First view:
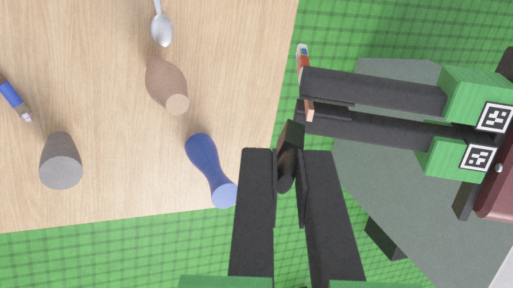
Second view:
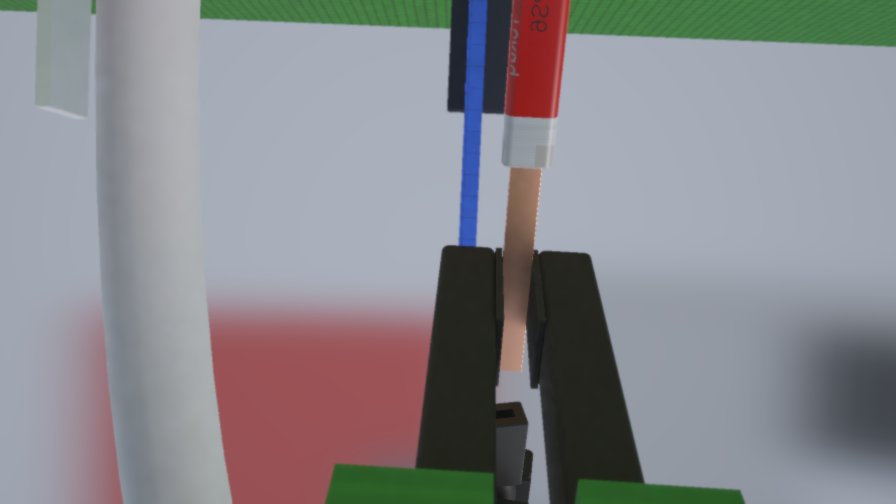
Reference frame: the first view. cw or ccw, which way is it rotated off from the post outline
cw
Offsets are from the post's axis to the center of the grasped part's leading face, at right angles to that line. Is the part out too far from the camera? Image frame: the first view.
No
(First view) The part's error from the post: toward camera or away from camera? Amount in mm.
Toward camera, 2.5 mm.
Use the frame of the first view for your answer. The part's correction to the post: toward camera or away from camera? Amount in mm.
Away from camera, 2.5 mm.
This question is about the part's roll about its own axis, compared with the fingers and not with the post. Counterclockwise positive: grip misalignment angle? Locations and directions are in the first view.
-19°
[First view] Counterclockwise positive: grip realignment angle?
+19°
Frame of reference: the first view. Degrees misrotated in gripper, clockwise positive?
+19°
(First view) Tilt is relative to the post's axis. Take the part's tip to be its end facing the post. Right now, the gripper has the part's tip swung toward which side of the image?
Right
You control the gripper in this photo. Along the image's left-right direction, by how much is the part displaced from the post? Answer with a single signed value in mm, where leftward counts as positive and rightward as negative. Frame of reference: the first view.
+10.3 mm
